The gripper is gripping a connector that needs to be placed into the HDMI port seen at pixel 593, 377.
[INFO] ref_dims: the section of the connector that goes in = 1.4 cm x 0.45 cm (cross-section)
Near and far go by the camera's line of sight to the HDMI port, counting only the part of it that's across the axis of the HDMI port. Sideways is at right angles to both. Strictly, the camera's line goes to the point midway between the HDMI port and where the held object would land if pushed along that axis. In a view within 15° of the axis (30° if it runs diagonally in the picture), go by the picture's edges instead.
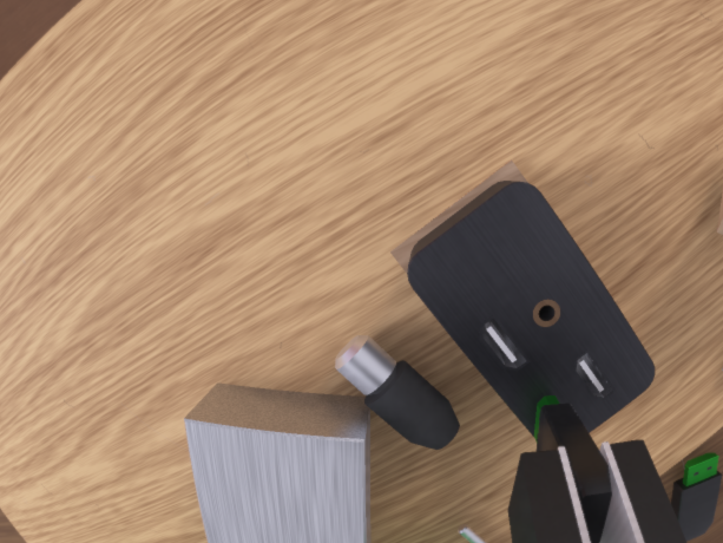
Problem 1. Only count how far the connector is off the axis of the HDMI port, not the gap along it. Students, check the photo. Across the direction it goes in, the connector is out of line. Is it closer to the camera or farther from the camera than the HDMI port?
Farther

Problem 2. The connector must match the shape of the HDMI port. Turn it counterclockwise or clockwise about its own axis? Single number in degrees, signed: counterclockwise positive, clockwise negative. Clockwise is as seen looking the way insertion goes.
37

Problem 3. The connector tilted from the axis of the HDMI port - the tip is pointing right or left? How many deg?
0°
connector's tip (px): [543, 419]
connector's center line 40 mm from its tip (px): [591, 521]
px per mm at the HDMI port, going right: 3.9
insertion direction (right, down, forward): [0.00, -0.08, 1.00]
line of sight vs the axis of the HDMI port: 32°
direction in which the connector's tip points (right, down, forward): [0.00, -0.08, 1.00]
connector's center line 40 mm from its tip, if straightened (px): [591, 521]
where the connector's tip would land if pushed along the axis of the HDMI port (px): [542, 417]
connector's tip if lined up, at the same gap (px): [594, 379]
